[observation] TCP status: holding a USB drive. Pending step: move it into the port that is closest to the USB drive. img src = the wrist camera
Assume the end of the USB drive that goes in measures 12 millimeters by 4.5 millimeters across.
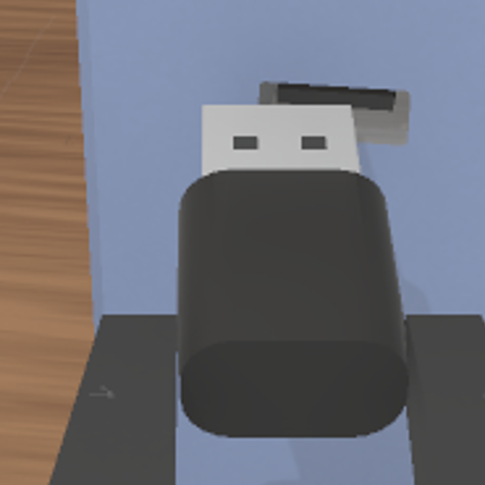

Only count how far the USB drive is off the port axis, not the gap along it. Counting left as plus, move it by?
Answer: -4 mm
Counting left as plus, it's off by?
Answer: 4 mm
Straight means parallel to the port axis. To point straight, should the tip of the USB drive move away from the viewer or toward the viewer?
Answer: away
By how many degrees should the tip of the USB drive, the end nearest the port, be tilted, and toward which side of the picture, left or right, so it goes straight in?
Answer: 12° to the right
